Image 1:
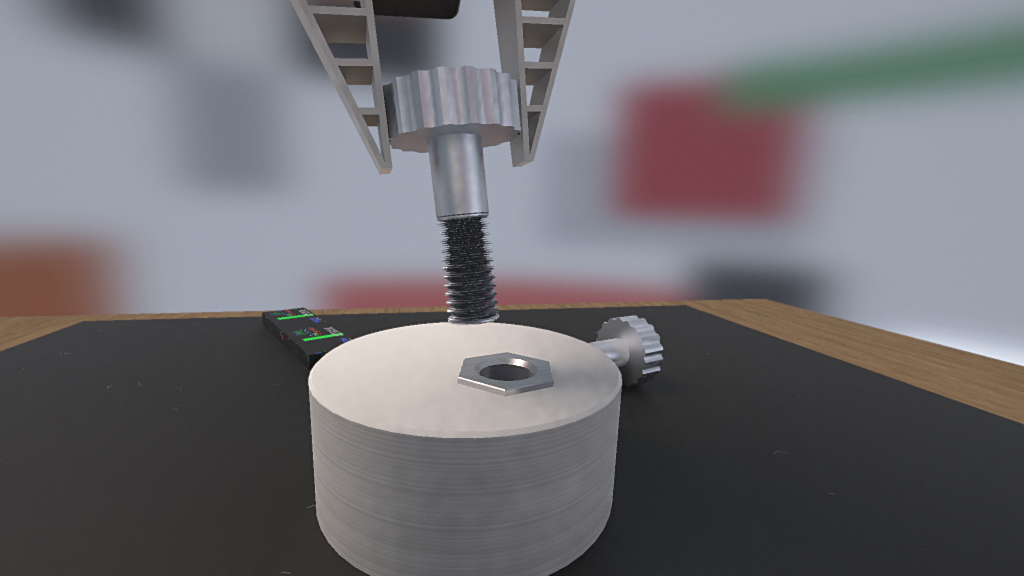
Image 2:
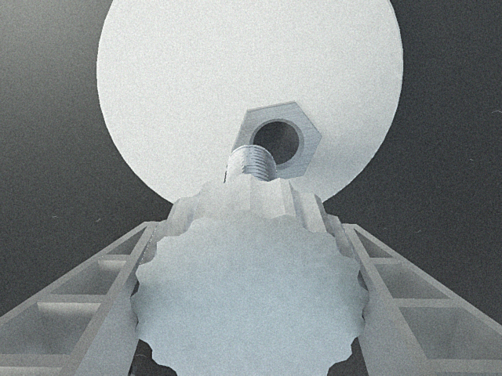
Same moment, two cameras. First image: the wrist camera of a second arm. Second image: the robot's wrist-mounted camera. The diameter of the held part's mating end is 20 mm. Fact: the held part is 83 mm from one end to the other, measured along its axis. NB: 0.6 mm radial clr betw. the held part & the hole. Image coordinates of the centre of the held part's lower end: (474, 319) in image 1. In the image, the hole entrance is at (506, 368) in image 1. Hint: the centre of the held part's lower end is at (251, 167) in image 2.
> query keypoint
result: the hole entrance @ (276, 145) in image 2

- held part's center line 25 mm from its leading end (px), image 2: (250, 193)
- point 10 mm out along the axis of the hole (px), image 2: (280, 154)
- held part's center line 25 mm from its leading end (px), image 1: (467, 254)
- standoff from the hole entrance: 21.0 mm
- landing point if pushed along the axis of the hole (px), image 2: (246, 147)
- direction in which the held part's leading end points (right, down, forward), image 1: [0.10, 0.98, 0.14]
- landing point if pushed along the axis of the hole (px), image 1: (473, 372)

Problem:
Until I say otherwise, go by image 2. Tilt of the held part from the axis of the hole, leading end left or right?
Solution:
right
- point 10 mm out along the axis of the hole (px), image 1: (506, 344)

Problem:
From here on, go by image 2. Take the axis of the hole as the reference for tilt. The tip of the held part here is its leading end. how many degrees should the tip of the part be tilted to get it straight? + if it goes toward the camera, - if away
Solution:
+6.2°

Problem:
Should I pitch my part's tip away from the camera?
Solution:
No.
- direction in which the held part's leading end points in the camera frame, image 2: [0.00, -0.41, 0.91]
